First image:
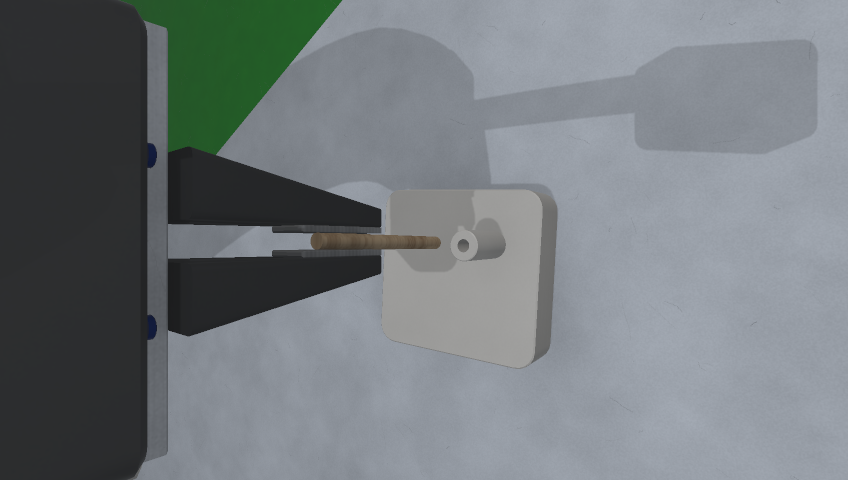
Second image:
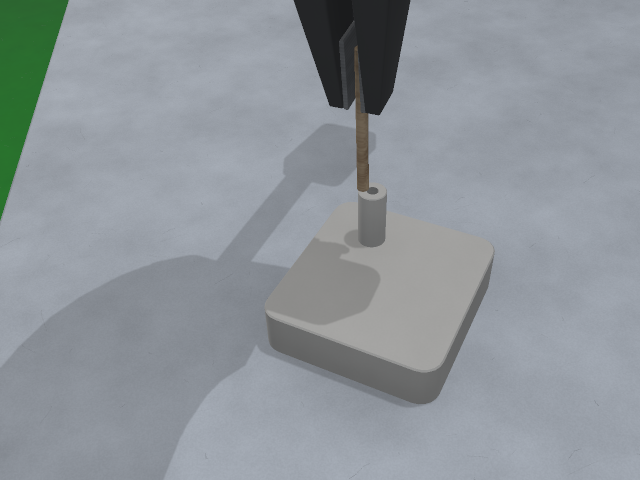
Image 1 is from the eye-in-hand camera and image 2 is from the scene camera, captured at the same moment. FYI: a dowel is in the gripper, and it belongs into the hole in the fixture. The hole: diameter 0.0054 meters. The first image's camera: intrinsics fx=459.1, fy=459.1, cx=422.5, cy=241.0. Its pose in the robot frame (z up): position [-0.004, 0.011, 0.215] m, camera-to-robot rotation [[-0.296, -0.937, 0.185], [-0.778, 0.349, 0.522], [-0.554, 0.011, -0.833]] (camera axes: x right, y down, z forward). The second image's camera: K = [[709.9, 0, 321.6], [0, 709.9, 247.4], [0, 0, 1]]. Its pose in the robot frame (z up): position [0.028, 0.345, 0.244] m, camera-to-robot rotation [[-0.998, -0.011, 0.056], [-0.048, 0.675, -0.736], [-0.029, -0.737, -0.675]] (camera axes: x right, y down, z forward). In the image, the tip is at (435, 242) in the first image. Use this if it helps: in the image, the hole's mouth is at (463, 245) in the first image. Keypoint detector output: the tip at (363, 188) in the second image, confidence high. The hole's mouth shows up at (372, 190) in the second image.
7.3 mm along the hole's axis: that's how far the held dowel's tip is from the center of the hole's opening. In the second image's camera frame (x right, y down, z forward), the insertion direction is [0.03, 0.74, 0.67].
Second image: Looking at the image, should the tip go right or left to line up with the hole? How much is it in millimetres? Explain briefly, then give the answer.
Tip at (363, 188), hole at (372, 190)
Gap along the axis ≈ 7.3 mm
Pushed straight in, it lands at (362, 201)
Its miss has a component of 9.5 px left
Scale that way ≈ 2.29 px/mm
Offset = 9.5 / 2.29 = 4.1 mm
Answer: right, 4.1 mm

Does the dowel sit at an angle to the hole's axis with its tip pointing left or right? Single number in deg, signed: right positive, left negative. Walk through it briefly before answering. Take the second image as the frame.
Tip at (363, 188)
30 mm back along its center line: (362, 128)
If it were straight, that would be at (363, 128)
The difference has a component of 1.5 px left
At about 2.51 px/mm, that's 1.5 / 2.51 = 0.6 mm
Its tail end leans asin(0.6 / 30) = 1° that way, so its tip points right
Answer: 1

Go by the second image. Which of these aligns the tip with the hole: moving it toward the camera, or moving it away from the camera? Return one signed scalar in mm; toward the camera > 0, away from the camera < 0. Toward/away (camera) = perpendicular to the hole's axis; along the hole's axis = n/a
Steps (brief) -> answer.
The second image: tip at (363, 188), hole at (372, 190)
The first image: tip at (435, 242), hole at (463, 245)
Let g be the gap along the axis, d the offset away from the second image's camera, and s the offset to the right in the second image
s ≈ -4.2 mm
In the second image it looks 1.0 mm out along the axis: 0.79 g + 0.61 d + 0.01 s = 1.0
In the first image it looks 11.1 mm out along the axis: 0.48 g - 0.84 d - 0.27 s = 11.1
Solving: g = 7.3 mm, d = -7.7 mm
Answer: -7.7
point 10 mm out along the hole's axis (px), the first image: (450, 246)
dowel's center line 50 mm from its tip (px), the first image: (350, 241)
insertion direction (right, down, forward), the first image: [0.55, -0.01, 0.83]
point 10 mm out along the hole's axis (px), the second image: (373, 172)
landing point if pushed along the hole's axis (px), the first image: (444, 242)
